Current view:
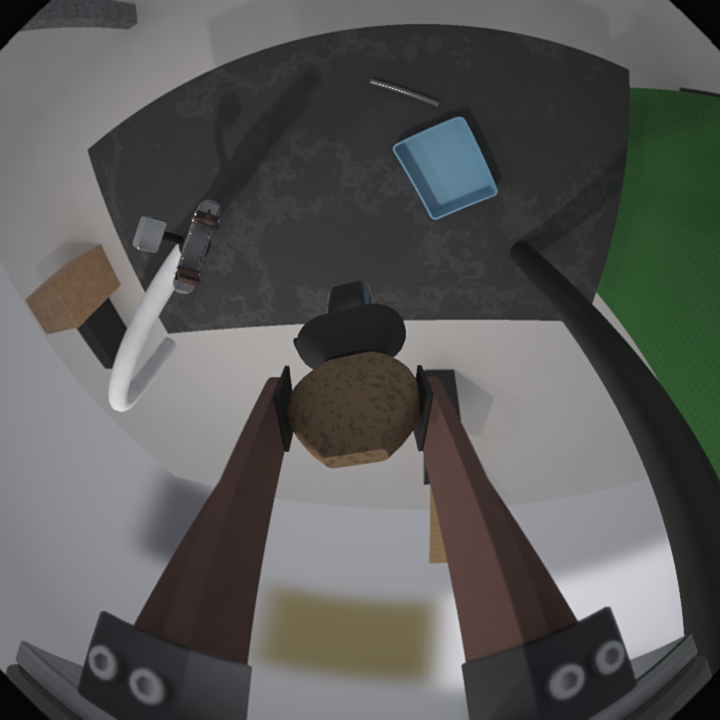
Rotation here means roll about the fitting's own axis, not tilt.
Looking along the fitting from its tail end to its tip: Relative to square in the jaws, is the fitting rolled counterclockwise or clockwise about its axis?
Counterclockwise
